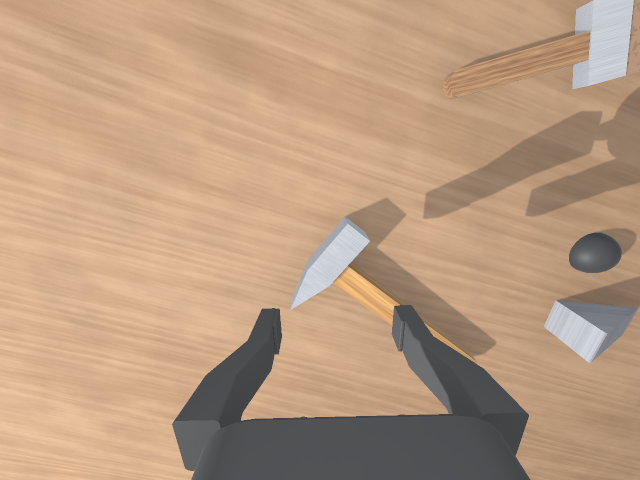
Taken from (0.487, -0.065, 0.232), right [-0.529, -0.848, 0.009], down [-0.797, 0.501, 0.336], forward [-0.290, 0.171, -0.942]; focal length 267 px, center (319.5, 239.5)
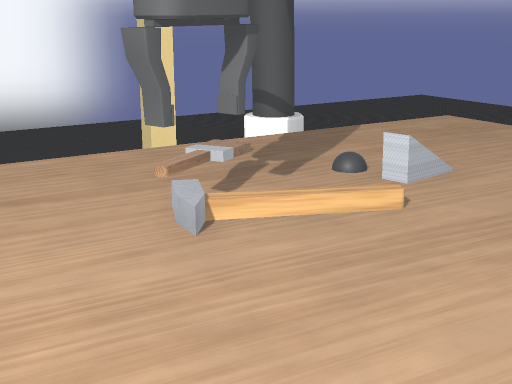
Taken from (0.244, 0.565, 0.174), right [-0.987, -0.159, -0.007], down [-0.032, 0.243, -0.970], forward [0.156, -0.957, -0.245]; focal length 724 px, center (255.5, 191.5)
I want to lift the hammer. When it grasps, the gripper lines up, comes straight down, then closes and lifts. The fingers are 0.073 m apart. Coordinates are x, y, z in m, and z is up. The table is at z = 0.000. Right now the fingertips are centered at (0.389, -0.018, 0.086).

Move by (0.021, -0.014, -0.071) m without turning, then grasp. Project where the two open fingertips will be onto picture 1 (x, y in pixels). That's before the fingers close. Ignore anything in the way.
(290, 246) and (374, 244)

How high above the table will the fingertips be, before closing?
0.015 m

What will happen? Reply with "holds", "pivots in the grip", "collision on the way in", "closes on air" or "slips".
holds
